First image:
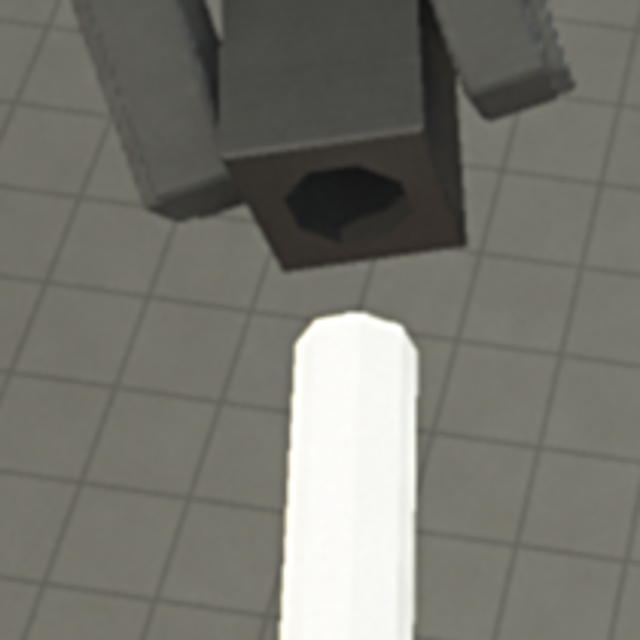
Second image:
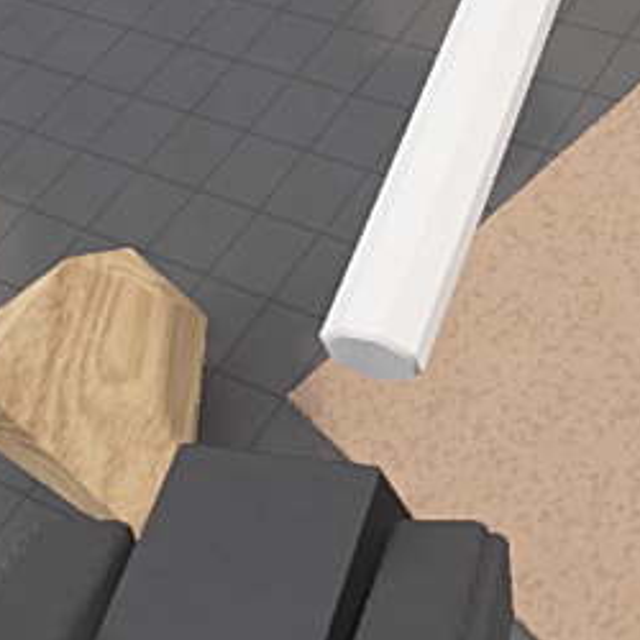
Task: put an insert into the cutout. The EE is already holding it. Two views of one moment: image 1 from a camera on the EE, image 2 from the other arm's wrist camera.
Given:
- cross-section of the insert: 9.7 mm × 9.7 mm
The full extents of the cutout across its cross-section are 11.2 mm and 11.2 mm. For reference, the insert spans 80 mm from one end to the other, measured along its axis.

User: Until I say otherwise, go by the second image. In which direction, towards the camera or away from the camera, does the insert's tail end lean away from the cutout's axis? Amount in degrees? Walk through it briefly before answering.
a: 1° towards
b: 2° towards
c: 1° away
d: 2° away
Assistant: Tip at (369, 359)
30 mm back along its center line: (465, 118)
If it were straight, that would be at (453, 119)
The difference has a component of 4.9 px towards the camera
At about 5.04 px/mm, that's 4.9 / 5.04 = 1.0 mm
Its tail end leans asin(1.0 / 30) = 2° that way, so its tip points away from the camera
Answer: b

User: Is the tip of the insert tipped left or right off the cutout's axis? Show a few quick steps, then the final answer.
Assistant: Tip at (369, 359)
30 mm back along its center line: (465, 118)
If it were straight, that would be at (453, 119)
The difference has a component of 10.1 px right
At about 9.16 px/mm, that's 10.1 / 9.16 = 1.1 mm
Its tail end leans asin(1.1 / 30) = 2° that way, so its tip points left
Answer: left

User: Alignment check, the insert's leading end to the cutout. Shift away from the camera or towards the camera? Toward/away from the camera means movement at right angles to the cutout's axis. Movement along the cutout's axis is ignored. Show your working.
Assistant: The second image: tip at (369, 359), cutout at (314, 496)
The first image: tip at (357, 343), cutout at (349, 205)
Let g be the gap along the axis, d the offset away from the second image's camera, and s the offset to the right in the second image
s ≈ 0.6 mm
In the second image it looks 13.6 mm out along the axis: 0.95 g - 0.32 d = 13.6
In the first image it looks 12.5 mm out along the axis: 0.78 g + 0.48 d + 0.4 s = 12.5
Solving: g = 14.8 mm, d = 1.5 mm
Answer: towards

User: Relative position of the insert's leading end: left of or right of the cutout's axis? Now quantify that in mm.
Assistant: right, 0.6 mm
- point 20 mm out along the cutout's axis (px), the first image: (354, 382)
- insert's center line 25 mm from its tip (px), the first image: (349, 587)
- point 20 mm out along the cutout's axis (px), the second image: (381, 306)
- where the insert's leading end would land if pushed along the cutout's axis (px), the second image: (319, 502)
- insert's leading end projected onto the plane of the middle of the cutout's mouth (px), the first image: (353, 215)

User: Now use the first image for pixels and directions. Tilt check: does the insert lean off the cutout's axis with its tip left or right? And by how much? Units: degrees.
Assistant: right, 3°
